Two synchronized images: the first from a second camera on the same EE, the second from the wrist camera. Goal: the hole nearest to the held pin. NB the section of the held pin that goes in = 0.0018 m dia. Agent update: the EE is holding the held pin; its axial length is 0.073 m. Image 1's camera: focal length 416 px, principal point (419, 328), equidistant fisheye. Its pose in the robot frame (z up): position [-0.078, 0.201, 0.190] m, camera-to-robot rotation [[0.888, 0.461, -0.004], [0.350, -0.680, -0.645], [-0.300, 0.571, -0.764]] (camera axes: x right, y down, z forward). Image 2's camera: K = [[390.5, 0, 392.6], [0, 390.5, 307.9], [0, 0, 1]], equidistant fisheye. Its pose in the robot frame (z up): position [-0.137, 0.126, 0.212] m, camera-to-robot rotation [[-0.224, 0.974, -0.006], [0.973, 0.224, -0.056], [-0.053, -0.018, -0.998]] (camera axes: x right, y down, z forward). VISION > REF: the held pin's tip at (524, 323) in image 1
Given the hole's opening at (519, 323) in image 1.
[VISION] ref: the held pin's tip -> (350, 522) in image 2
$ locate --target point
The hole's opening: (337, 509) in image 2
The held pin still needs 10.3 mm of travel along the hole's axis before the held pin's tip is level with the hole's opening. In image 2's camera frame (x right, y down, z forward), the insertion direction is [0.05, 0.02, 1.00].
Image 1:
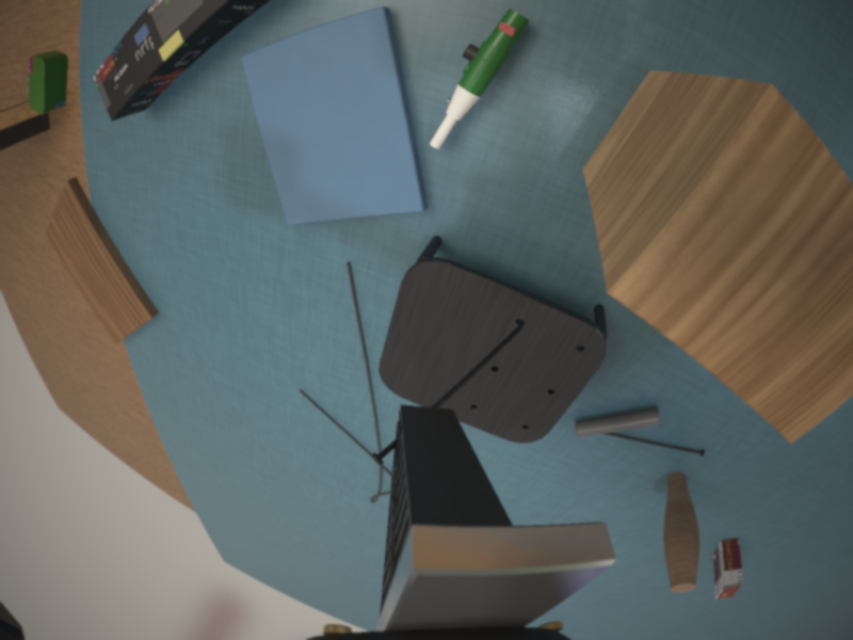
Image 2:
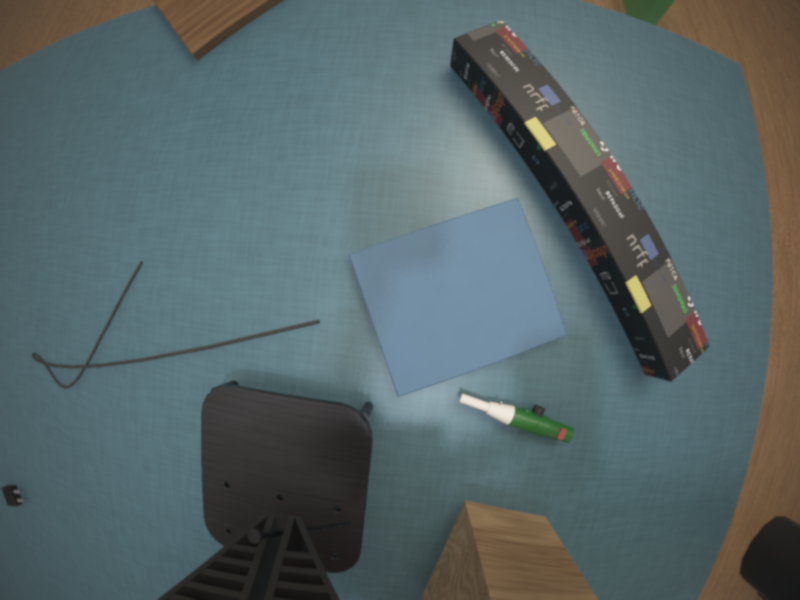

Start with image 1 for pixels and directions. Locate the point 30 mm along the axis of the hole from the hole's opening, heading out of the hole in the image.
(509, 373)

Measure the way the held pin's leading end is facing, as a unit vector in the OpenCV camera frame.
[0.69, -0.53, 0.49]

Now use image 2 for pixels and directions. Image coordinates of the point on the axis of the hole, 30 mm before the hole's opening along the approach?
(322, 544)

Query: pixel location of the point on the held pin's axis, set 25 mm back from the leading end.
(327, 527)

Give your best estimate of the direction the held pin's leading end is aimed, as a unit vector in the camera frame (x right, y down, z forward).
[0.25, 0.44, 0.86]

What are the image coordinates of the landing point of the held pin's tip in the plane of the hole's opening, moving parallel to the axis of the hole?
(354, 511)

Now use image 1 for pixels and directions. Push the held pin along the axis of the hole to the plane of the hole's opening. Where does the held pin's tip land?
(527, 308)

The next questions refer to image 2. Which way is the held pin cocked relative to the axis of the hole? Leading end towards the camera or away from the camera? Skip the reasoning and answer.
Away

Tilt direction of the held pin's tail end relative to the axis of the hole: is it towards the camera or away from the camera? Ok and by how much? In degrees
20.8 degrees towards

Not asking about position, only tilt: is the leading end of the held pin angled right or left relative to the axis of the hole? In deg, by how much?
19.0 degrees right
